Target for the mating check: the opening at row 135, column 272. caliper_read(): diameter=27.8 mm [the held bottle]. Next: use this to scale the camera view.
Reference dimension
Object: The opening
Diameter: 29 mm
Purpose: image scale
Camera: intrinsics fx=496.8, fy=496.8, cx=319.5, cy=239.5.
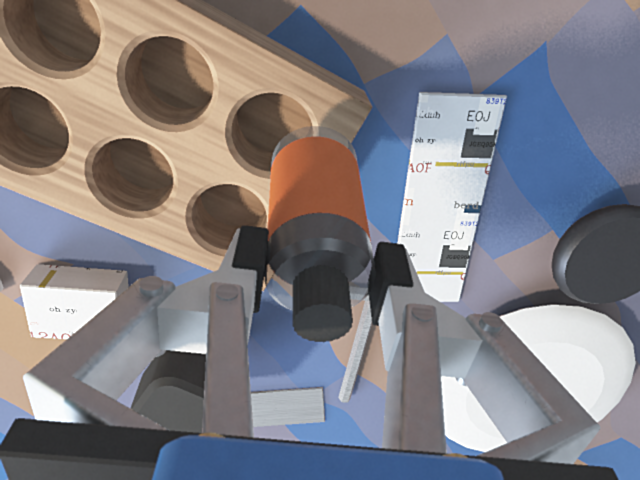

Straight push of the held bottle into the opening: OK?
No. Swing the held bottle's rear end 12 degrees to the near side, pivoting on its leading end. Move the held bottle 14.3 mm left and 3.2 mm to the near side. Then slide it straight in.
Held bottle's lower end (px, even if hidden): (314, 160)
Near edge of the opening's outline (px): (271, 94)
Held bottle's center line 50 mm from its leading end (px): (319, 268)
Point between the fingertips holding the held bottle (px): (319, 257)
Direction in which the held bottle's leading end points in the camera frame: [-0.04, -0.67, 0.74]
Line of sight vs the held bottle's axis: 33 degrees
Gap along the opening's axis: 15.3 mm
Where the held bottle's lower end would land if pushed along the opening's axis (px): (312, 145)
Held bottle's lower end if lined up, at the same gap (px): (270, 150)
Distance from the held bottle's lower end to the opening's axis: 14.6 mm
